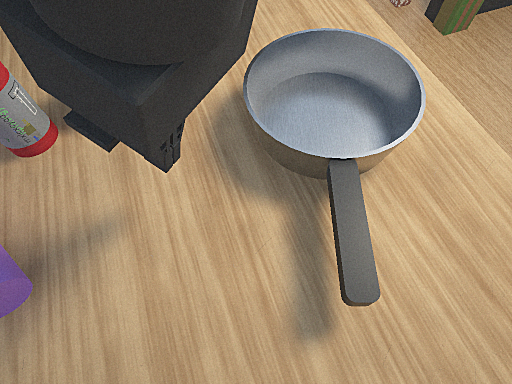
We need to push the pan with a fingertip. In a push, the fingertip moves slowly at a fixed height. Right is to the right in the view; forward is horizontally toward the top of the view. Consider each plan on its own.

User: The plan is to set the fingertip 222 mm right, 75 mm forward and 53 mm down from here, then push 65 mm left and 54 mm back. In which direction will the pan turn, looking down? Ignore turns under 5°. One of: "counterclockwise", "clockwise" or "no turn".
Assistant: clockwise

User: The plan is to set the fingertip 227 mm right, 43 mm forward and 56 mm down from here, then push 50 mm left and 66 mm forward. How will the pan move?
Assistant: It slides, and turns counterclockwise by about 30° (seen from above).

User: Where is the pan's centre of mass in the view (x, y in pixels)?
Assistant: (327, 114)

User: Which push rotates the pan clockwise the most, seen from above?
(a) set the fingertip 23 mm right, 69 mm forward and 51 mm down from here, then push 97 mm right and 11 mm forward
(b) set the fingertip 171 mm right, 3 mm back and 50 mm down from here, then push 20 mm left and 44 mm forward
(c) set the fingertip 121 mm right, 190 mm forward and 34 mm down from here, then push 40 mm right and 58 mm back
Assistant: (c)

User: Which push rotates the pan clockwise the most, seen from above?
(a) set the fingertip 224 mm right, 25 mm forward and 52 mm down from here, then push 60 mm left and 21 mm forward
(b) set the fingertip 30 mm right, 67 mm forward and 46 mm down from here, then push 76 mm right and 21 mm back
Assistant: (a)

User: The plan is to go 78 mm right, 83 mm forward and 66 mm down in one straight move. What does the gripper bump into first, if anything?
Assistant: The pan

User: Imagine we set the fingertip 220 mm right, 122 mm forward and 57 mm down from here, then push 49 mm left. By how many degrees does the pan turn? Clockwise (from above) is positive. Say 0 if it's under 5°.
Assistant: -12
